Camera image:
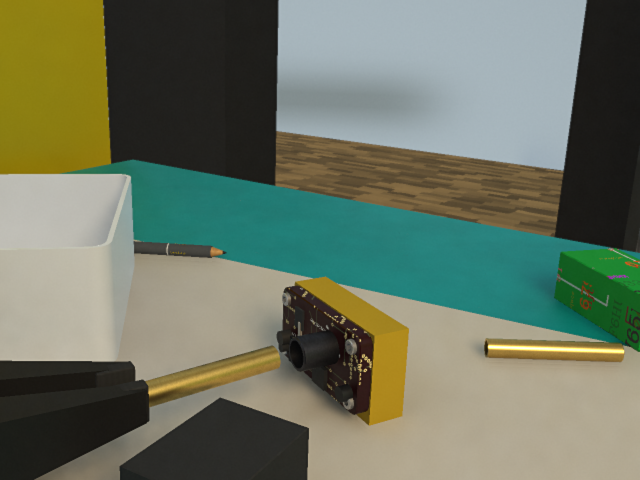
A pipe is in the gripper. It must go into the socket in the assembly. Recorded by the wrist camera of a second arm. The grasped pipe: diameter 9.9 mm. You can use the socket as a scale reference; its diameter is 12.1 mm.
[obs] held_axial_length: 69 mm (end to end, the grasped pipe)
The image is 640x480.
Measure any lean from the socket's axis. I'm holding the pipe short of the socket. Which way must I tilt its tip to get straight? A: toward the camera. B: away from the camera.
A
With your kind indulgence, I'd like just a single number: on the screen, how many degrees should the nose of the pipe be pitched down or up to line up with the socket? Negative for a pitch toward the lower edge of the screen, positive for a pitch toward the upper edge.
-4°
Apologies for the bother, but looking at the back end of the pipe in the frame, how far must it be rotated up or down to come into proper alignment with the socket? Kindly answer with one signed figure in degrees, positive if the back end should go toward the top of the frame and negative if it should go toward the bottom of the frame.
+4°
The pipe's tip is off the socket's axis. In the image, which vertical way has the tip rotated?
Up
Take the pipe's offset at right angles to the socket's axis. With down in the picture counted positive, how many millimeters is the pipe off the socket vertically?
-0.9 mm
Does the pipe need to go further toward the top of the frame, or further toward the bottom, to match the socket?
Further toward the bottom
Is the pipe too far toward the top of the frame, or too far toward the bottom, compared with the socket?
Too far toward the top
